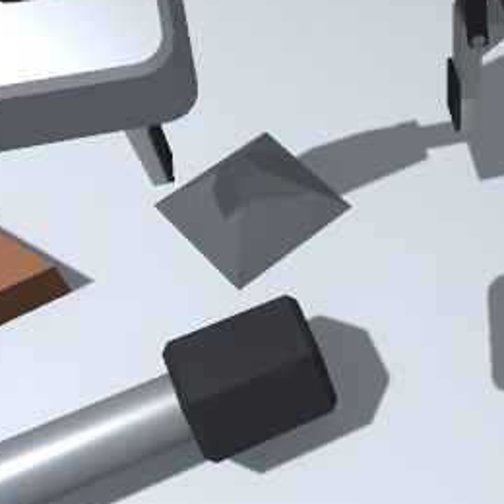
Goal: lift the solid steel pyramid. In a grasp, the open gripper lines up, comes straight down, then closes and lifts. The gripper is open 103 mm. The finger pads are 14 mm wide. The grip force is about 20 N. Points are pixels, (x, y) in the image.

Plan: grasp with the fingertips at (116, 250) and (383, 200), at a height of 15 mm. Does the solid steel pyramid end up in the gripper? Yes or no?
No
